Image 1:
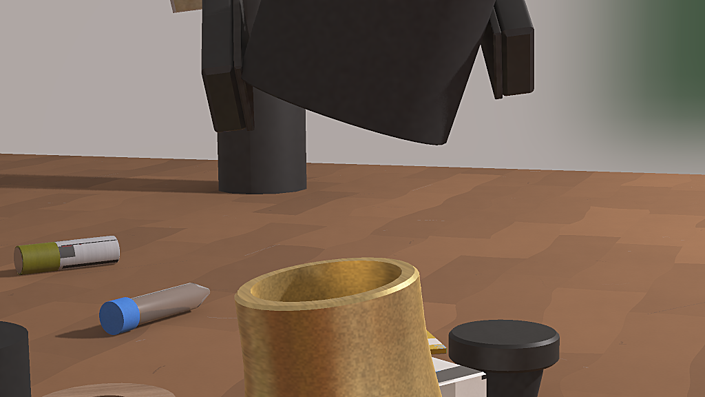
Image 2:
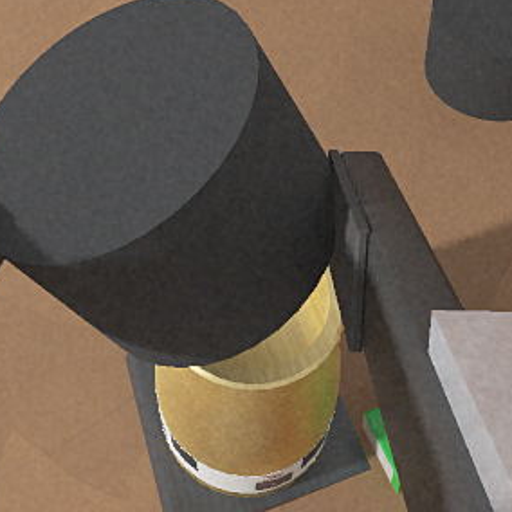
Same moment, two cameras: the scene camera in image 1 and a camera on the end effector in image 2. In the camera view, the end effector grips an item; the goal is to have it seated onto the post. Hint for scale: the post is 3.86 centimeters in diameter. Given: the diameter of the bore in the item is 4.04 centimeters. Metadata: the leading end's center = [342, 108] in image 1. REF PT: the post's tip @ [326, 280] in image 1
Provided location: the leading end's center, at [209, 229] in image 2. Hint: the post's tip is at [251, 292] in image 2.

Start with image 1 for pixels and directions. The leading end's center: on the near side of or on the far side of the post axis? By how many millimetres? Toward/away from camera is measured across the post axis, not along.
far side, 6 mm
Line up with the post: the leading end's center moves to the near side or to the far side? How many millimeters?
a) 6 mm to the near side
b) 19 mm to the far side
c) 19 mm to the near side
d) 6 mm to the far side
a
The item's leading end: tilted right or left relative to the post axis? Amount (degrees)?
left, 25 degrees
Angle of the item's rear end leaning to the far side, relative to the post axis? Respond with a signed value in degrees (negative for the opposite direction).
-1
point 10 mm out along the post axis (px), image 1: [319, 233]
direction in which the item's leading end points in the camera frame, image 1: [-0.31, 0.93, 0.17]
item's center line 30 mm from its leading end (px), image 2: [112, 121]
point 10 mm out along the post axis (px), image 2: [252, 267]
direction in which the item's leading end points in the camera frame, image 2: [0.43, 0.63, 0.65]
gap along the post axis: 34 mm
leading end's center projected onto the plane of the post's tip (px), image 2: [211, 322]
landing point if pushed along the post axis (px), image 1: [362, 268]
